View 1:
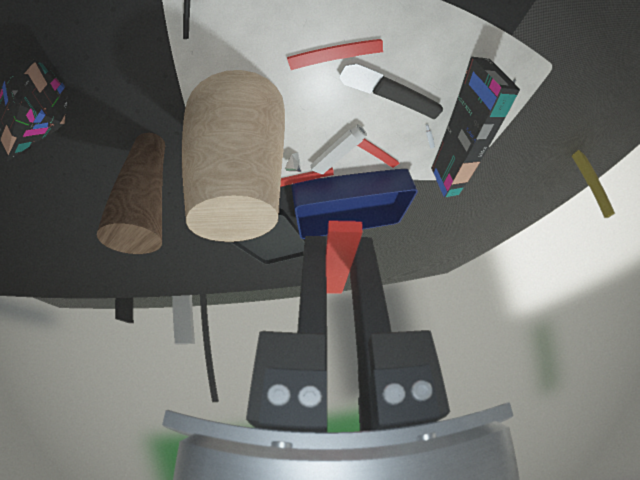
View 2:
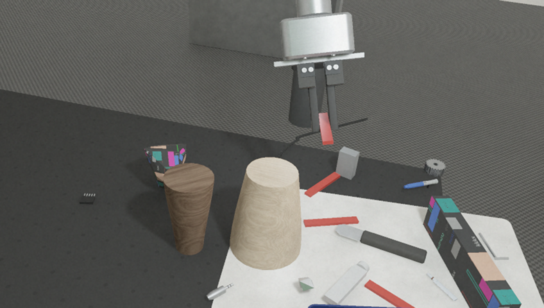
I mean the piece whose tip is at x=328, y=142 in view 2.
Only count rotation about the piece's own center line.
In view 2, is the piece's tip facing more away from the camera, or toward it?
Toward
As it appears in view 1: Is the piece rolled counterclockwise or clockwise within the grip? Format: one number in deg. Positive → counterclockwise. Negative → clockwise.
0.0
